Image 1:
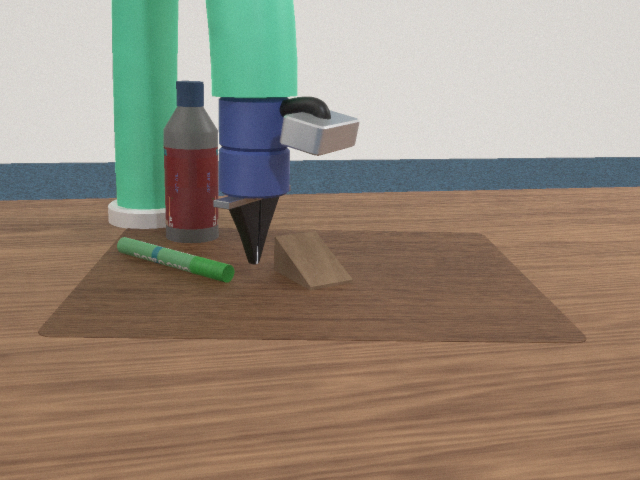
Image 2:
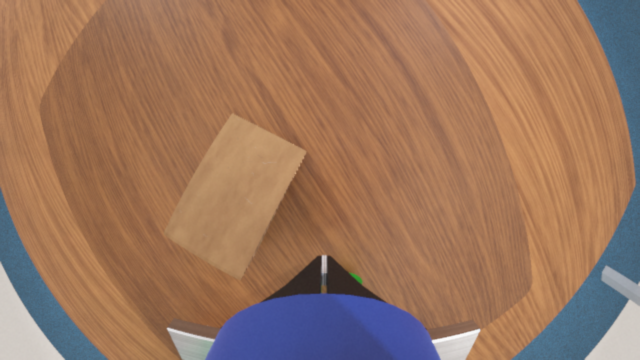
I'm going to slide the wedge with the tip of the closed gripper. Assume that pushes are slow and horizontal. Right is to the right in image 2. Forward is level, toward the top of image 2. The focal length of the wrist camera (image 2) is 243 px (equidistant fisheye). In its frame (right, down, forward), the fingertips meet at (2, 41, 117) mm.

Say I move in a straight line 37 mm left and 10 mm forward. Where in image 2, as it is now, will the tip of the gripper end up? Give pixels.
(249, 240)

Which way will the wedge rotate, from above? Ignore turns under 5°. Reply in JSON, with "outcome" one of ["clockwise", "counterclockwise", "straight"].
{"outcome": "clockwise"}
